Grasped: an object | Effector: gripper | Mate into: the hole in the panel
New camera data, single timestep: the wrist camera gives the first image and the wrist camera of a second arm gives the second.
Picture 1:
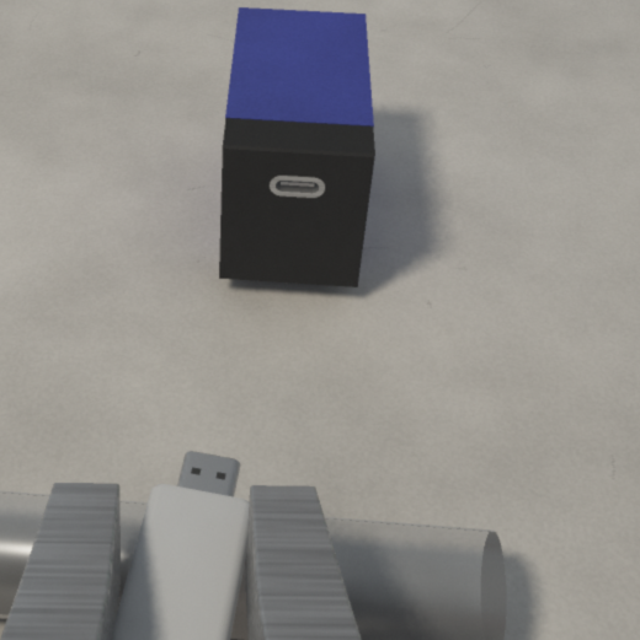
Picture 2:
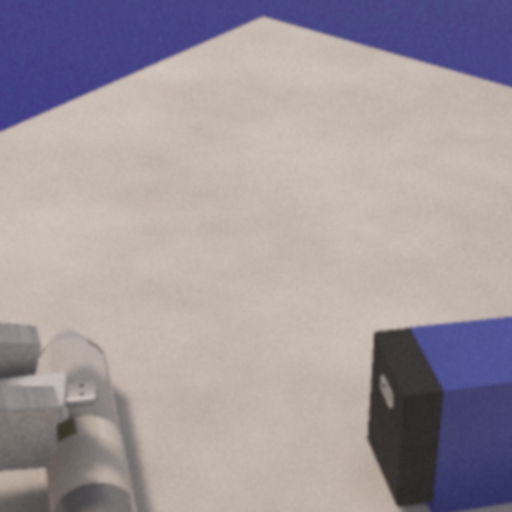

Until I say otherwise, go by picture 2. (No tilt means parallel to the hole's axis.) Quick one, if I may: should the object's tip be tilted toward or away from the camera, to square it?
Away
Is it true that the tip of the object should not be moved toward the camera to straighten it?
Yes
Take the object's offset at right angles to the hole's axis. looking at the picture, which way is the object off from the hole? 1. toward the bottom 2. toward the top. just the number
2
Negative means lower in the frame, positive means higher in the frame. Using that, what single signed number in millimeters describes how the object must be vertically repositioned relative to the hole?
-8.0 mm
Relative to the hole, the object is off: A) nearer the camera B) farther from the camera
B
